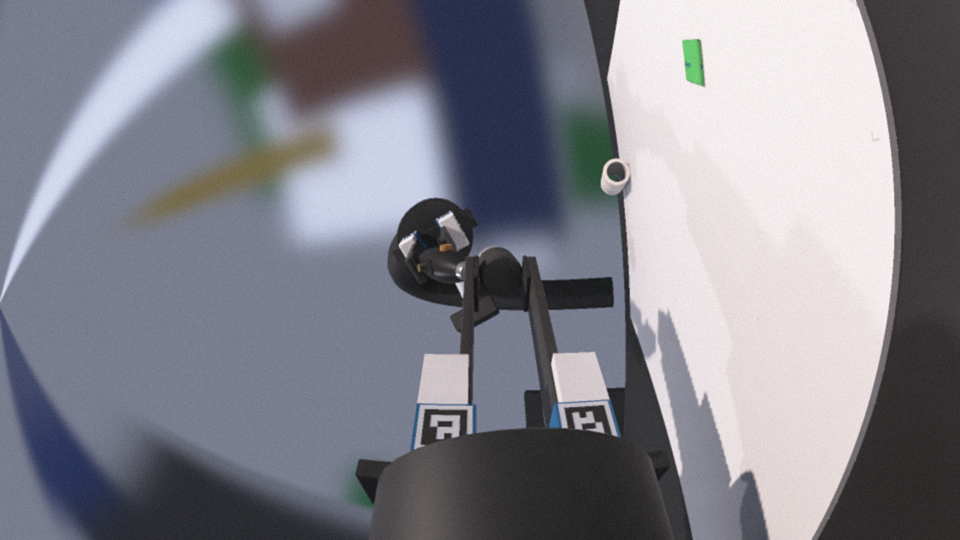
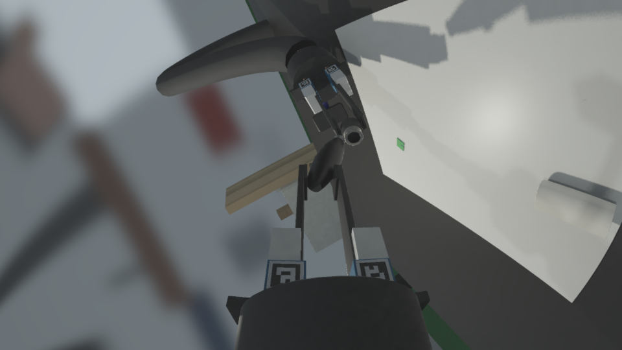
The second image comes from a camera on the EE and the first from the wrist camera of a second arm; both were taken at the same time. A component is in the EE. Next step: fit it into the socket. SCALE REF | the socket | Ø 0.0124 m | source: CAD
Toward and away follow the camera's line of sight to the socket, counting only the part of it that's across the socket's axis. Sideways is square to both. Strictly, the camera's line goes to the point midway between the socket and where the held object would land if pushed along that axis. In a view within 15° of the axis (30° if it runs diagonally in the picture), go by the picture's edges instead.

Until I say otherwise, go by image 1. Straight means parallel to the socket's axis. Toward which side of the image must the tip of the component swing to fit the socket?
Left
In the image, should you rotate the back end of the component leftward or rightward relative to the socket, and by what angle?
Rightward, 22°
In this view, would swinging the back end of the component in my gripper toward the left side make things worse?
Yes
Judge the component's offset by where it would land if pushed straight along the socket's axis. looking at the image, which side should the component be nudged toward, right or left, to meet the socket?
right
